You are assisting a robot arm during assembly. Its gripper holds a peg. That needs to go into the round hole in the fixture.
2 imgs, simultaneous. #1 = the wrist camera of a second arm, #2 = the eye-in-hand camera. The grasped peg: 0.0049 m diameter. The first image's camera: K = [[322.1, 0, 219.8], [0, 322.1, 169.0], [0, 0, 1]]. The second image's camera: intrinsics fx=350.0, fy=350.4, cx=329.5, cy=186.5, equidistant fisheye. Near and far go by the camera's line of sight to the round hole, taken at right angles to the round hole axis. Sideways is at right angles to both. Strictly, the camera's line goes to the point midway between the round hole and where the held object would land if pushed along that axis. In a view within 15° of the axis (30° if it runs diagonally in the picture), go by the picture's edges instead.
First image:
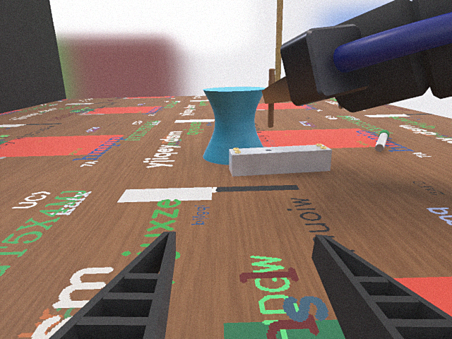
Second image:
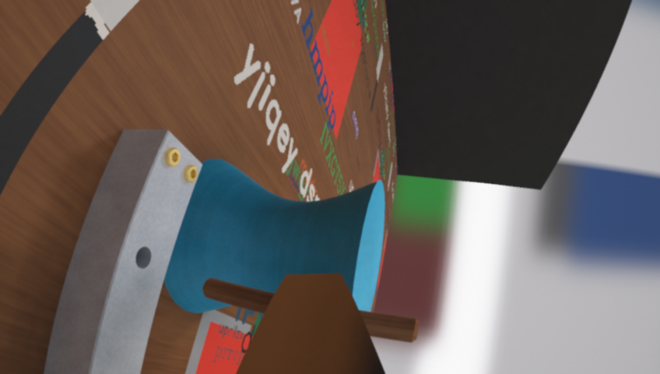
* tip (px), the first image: (270, 127)
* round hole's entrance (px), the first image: (268, 150)
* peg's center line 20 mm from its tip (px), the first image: (271, 103)
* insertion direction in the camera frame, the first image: [0.02, 0.95, 0.31]
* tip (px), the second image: (206, 287)
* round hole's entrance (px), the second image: (143, 257)
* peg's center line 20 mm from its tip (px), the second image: (285, 307)
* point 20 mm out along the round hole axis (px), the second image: (205, 276)
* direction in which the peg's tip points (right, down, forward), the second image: [-0.96, -0.10, 0.27]
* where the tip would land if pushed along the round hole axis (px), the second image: (150, 269)
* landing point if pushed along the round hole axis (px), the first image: (269, 149)
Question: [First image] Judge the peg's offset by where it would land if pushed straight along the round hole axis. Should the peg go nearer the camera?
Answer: Yes
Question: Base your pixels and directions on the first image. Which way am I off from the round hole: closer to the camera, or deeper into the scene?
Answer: Deeper into the scene.
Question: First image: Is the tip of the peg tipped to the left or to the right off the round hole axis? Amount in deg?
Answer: 0°
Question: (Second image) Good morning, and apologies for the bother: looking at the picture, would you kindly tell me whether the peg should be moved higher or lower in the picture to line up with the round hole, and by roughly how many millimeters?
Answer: Higher, by 2 mm
